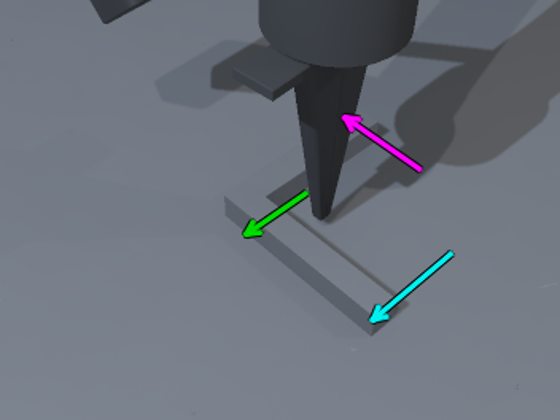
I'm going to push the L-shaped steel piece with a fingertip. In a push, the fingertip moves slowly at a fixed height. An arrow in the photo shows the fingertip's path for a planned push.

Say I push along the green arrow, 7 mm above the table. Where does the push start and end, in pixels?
From [305, 193] to [246, 234]

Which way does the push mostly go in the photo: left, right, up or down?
left

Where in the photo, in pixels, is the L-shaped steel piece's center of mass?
[309, 208]

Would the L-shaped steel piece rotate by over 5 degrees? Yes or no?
Yes
